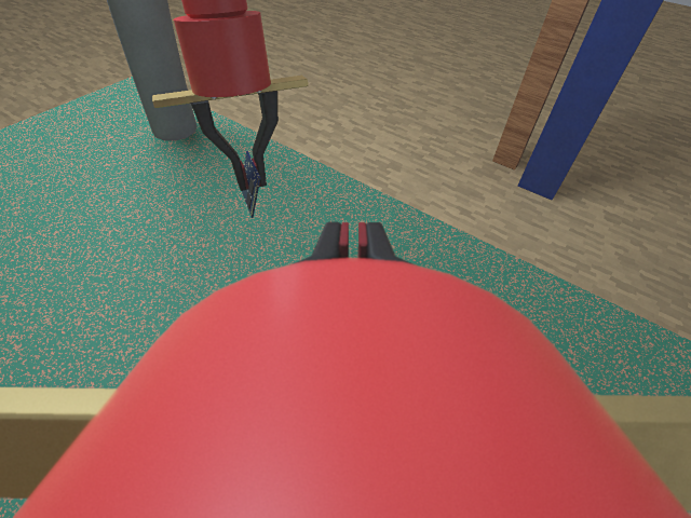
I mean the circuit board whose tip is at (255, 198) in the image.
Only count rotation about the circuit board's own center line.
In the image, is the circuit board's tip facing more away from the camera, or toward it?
toward
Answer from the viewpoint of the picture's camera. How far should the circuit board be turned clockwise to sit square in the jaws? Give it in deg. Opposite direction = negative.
-20
